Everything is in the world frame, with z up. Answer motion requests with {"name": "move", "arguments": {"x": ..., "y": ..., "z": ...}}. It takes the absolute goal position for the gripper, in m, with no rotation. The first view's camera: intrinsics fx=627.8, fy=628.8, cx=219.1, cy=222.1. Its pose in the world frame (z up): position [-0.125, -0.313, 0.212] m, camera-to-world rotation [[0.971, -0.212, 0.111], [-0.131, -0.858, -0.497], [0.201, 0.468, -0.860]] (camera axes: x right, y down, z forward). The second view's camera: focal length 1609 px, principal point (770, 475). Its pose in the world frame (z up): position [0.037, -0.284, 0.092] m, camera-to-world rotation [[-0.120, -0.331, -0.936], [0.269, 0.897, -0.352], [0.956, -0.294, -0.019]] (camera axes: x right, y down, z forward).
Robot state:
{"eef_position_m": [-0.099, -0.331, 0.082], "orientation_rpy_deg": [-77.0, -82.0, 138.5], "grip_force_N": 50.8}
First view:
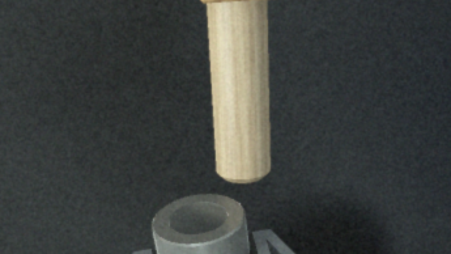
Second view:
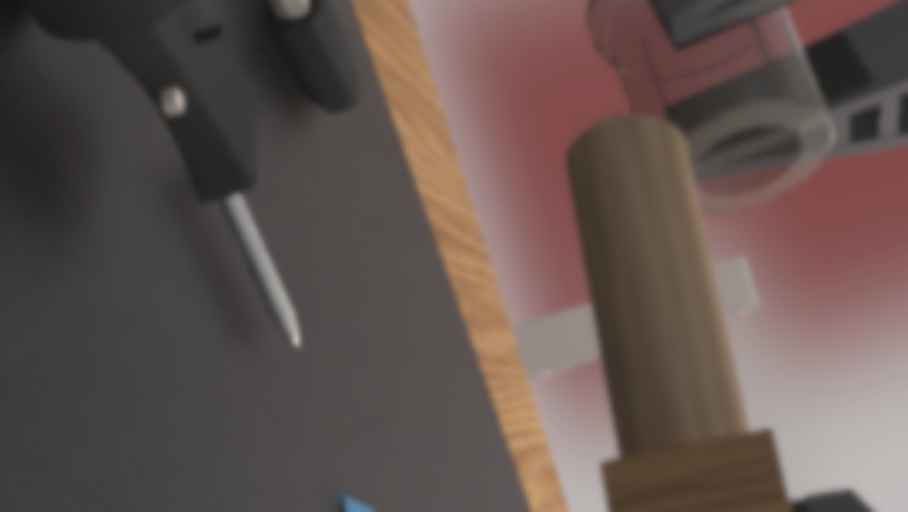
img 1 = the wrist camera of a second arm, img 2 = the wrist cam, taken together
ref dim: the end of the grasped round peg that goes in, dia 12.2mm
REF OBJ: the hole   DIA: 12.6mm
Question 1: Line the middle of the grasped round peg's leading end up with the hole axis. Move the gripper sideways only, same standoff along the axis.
{"name": "move", "arguments": {"x": -0.112, "y": -0.332, "z": 0.094}}

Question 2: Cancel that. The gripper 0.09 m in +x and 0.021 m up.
{"name": "move", "arguments": {"x": -0.009, "y": -0.331, "z": 0.103}}
